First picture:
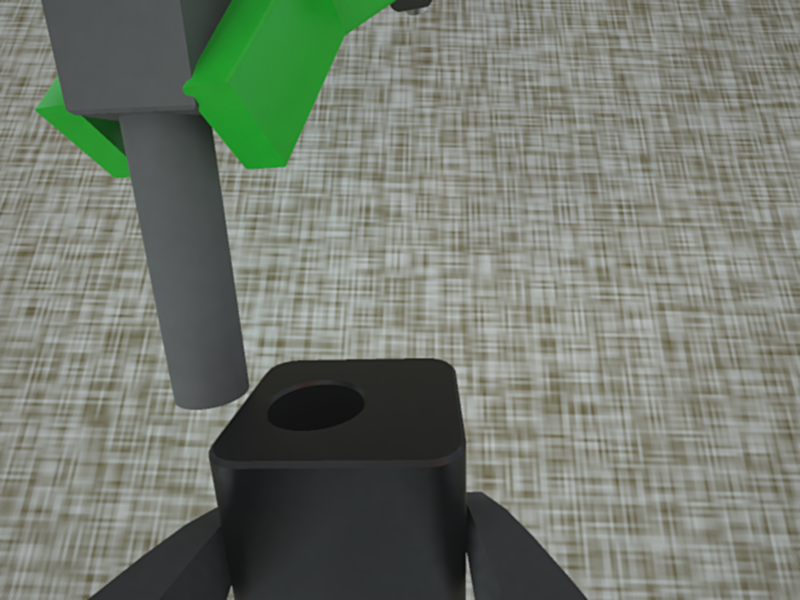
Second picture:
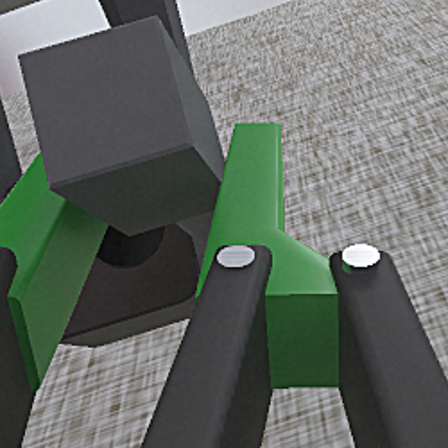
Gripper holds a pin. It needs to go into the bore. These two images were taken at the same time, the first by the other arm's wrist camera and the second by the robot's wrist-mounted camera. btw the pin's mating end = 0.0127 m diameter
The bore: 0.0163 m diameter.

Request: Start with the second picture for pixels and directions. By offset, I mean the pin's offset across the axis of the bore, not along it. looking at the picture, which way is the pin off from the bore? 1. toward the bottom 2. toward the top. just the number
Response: 2
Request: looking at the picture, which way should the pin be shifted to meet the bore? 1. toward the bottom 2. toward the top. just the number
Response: 1
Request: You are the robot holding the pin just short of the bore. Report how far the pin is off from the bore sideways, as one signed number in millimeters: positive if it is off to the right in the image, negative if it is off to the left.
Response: +20.1 mm
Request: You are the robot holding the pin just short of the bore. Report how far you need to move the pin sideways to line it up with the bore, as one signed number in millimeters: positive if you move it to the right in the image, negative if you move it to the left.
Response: -20.1 mm
